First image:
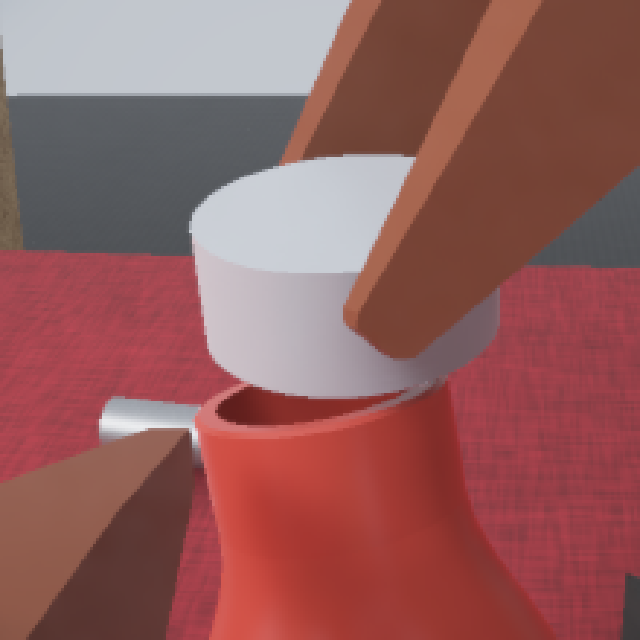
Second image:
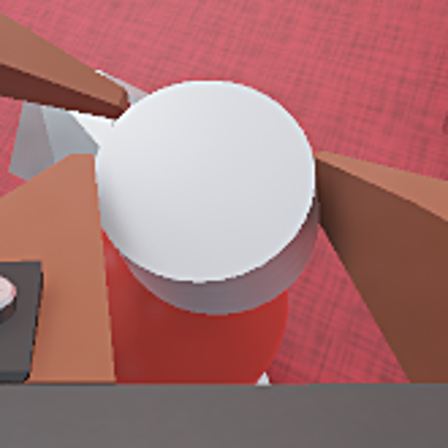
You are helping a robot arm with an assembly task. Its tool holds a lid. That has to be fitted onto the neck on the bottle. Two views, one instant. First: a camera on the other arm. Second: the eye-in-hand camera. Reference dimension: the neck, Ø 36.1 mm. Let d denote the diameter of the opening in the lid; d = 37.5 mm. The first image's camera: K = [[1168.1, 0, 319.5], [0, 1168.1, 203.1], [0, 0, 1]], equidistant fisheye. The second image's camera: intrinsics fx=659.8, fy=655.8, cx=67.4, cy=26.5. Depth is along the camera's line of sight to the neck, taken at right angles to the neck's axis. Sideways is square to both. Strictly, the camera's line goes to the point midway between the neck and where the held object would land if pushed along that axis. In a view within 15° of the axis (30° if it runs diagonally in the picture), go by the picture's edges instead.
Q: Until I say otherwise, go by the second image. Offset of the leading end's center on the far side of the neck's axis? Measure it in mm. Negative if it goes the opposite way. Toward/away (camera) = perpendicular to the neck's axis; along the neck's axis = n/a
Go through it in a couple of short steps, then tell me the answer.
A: The second image: leading end at [212, 210], neck at [204, 199]
The first image: leading end at [352, 322], neck at [319, 390]
Let g be the gap along the axis, d the offset away from the second image's camera, and s the offset to the right in the second image
s ≈ 2.3 mm
In the second image it looks -1.7 mm out along the axis: 0.47 g + 0.88 d - 0.01 s = -1.7
In the first image it looks 8.5 mm out along the axis: 0.97 g + 0.02 d + 0.25 s = 8.5
Solving: g = 8.3 mm, d = -6.3 mm
So: -6.3

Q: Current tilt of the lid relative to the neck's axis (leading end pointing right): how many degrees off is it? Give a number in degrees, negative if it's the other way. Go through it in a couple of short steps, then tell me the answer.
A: Leading end at [212, 210]
10 mm back along its center line: [204, 188]
If it were straight, that would be at [219, 187]
The difference has a component of 14.4 px left
At about 5.34 px/mm, that's 14.4 / 5.34 = 2.7 mm
Its rear end leans asin(2.7 / 10) = 16° that way, so its leading end points right
So: +16

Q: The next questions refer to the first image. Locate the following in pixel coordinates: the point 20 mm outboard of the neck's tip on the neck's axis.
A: [292, 251]

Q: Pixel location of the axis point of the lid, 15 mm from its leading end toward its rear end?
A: [344, 224]

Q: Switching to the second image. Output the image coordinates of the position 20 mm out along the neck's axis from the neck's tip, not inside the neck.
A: [217, 153]

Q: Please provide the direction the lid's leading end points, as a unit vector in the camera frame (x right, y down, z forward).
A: [0.31, 0.63, 0.71]

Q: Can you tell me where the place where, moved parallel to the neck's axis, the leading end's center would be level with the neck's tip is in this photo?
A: [206, 228]

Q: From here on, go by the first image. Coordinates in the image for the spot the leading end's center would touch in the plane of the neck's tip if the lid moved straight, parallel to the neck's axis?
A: [363, 378]
